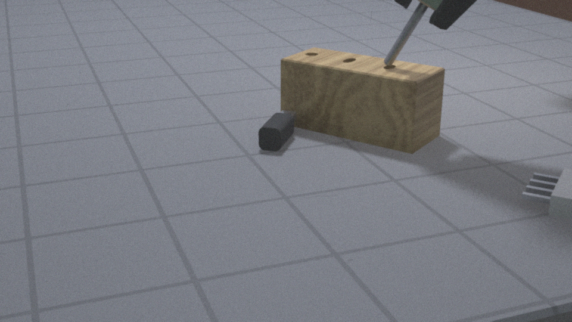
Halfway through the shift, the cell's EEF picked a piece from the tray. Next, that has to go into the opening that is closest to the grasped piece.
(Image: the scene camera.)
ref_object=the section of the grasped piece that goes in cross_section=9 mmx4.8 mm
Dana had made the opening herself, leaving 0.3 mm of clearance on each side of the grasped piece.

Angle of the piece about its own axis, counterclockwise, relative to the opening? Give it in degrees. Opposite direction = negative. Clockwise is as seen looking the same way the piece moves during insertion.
22
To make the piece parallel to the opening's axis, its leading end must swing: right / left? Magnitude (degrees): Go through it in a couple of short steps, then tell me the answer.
Leading end at (387, 63)
30 mm back along its center line: (418, 13)
If it were straight, that would be at (390, 5)
The difference has a component of 28.7 px right
At about 2.0 px/mm, that's 28.7 / 2.0 = 14.4 mm
Its rear end leans asin(14.4 / 30) = 29° that way, so its leading end points left
Answer: Right, 29 deg
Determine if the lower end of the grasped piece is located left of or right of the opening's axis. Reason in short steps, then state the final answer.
Leading end at (387, 63), opening at (389, 67)
Gap along the axis ≈ 2.4 mm
Pushed straight in, it lands at (386, 68)
Its miss has a component of 2.7 px left
Scale that way ≈ 1.93 px/mm
Offset = 2.7 / 1.93 = 1.4 mm
Answer: Left
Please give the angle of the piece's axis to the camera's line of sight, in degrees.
76 deg
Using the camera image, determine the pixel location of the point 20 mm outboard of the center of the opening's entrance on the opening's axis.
(391, 29)
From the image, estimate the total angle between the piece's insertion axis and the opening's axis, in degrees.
29 deg
